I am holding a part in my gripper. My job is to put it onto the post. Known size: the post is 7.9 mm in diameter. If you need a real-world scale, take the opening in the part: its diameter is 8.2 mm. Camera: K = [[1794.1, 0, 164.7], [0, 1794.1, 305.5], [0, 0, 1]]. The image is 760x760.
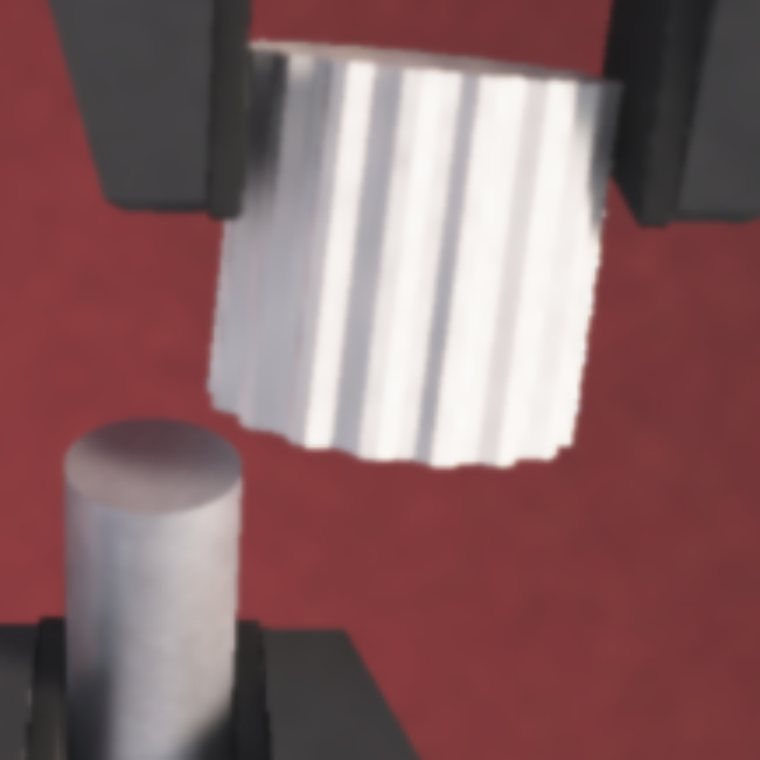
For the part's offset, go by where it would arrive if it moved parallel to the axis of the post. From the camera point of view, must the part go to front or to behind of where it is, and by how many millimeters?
To front, 2 mm
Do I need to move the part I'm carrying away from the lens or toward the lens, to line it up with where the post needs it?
I need to move it toward the lens.
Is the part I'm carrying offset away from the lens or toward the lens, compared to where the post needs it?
It's offset away from the lens.
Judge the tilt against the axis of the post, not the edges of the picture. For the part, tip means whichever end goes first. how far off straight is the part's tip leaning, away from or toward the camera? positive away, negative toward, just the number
-16.5°
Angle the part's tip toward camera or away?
away
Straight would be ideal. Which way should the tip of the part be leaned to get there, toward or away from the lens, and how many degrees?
Away from the lens, 16.5°
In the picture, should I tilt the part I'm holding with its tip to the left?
No
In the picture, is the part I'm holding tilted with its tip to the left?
Yes
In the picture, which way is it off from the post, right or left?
right
